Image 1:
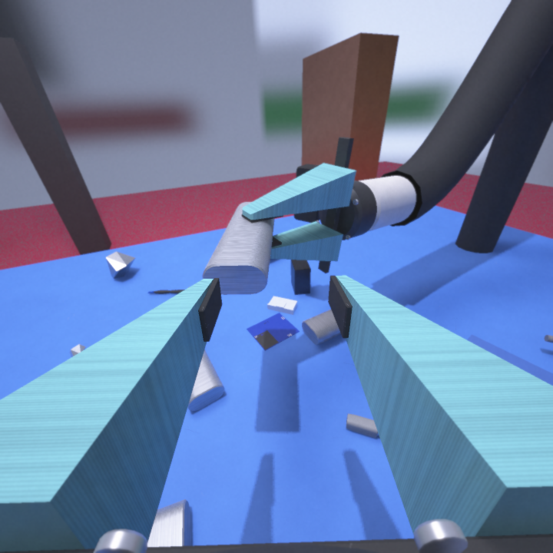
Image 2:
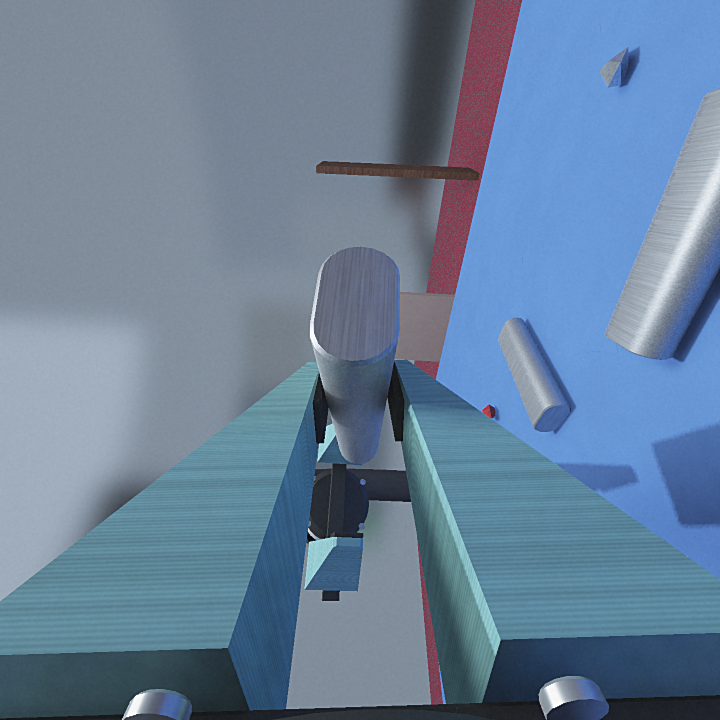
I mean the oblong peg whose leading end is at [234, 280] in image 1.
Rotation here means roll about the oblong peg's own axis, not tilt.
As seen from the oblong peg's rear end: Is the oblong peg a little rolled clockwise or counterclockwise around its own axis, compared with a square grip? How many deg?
clockwise, 5 degrees

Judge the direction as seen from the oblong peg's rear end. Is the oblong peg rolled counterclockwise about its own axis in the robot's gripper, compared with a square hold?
no

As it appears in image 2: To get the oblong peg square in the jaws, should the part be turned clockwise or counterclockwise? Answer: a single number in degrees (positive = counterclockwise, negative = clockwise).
+5
